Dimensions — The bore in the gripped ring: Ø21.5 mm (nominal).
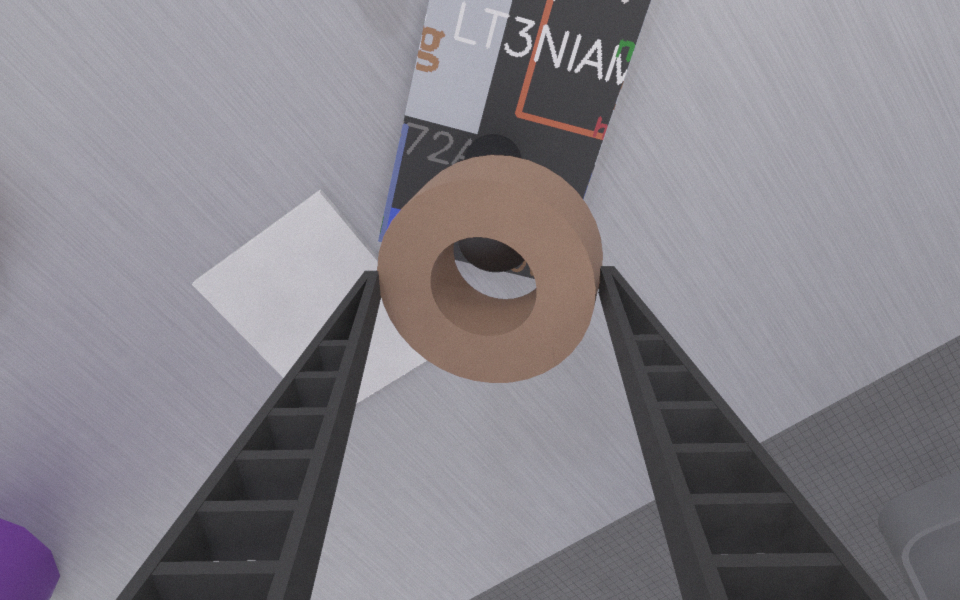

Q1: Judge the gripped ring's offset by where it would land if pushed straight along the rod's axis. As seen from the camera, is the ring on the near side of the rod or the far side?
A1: far
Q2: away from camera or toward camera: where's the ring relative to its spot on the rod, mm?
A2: away from camera, 1.1 mm
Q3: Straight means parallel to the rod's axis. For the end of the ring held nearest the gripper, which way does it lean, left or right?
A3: left
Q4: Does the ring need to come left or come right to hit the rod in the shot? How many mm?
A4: Left, 0.8 mm
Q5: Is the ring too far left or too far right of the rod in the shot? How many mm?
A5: Right, 0.8 mm
